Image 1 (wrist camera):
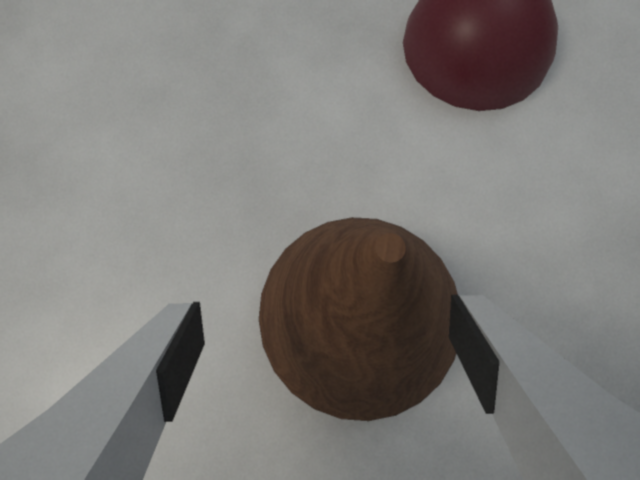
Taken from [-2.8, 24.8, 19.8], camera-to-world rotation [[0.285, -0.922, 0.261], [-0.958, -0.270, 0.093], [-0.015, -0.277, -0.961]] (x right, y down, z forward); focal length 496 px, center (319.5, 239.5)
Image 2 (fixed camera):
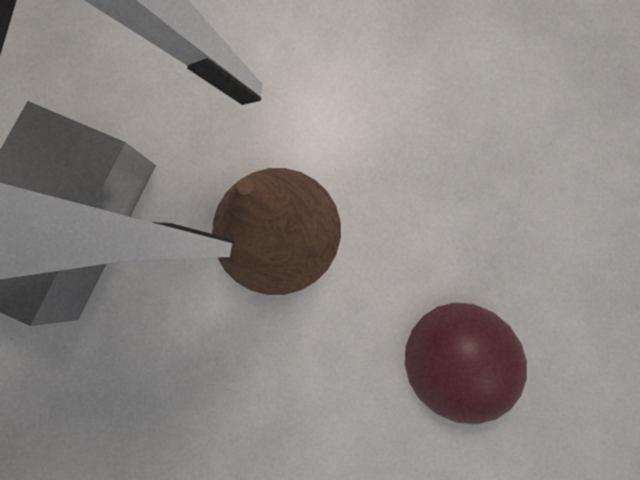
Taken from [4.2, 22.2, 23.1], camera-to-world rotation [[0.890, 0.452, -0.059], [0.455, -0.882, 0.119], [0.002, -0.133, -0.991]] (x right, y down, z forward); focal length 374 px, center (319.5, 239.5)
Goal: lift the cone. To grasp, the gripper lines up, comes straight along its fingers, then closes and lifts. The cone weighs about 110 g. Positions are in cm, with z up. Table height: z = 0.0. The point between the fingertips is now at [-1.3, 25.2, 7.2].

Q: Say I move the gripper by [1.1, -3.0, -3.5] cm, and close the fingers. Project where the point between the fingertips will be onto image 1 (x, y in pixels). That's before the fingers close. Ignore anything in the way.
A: [425, 325]

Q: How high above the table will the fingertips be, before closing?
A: 3.7 cm

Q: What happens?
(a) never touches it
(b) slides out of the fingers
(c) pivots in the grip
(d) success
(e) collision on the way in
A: e
